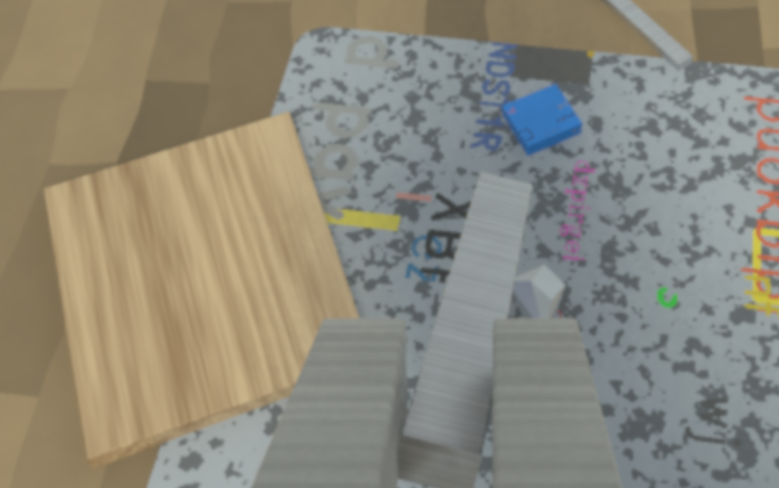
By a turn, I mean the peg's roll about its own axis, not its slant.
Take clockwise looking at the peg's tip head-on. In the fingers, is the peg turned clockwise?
No
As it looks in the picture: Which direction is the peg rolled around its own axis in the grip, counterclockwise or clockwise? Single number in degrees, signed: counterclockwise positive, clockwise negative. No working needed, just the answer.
-12.4
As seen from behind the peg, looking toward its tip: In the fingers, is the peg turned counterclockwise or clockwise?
Clockwise
